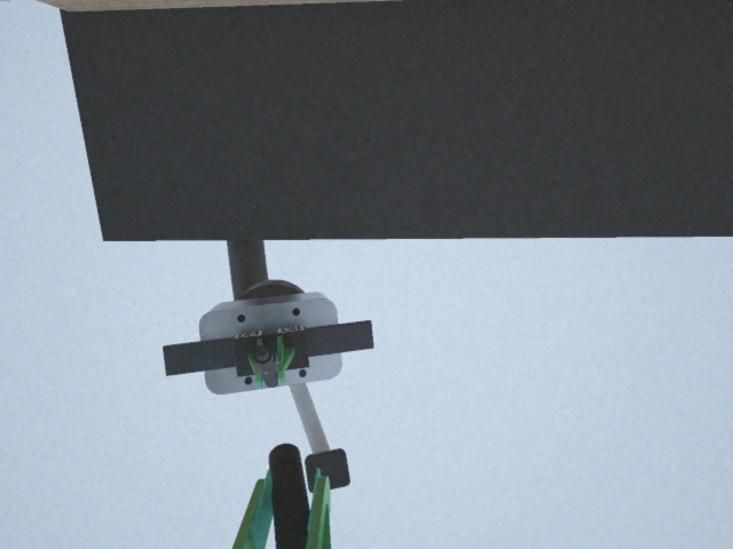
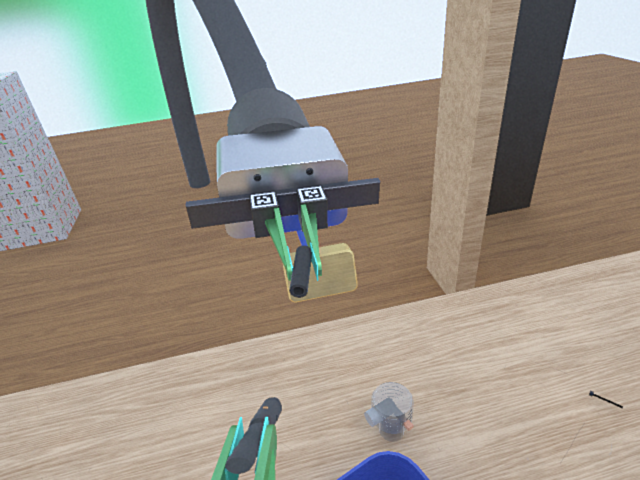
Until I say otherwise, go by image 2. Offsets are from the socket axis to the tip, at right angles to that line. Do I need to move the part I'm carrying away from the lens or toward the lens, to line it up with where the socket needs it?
I need to move it toward the lens.
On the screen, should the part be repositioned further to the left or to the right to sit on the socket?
It should be repositioned further to the right.
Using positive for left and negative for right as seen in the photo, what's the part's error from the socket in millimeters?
+2.9 mm
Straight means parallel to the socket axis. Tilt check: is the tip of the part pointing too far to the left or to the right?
right
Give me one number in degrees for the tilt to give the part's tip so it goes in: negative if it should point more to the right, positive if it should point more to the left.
+5.6°
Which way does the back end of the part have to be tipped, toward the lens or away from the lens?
Away from the lens
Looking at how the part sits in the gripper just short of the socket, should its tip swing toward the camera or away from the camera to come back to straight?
Its tip should swing 44.8° toward the camera.
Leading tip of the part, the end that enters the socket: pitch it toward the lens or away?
Toward the lens
